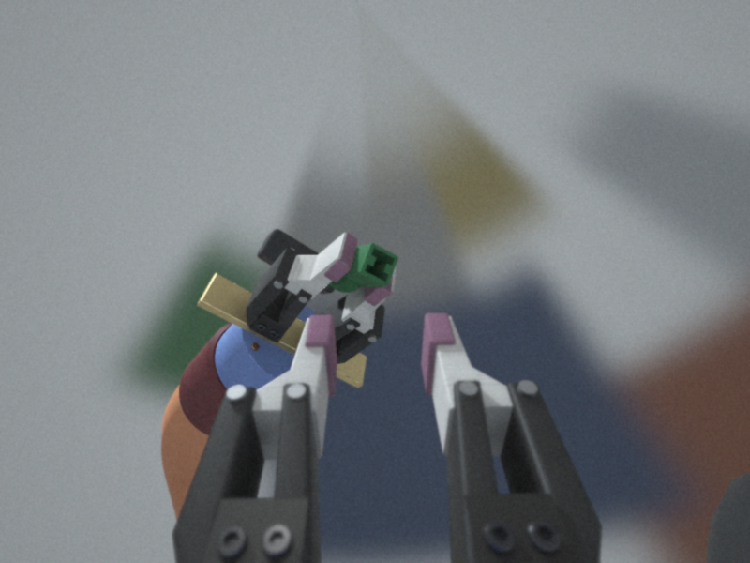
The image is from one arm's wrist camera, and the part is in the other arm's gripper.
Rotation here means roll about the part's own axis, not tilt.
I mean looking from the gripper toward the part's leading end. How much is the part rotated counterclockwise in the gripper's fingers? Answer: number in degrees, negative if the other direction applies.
-6
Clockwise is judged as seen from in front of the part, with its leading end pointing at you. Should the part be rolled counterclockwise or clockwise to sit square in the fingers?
clockwise
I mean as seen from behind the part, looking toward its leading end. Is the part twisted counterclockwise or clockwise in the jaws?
clockwise
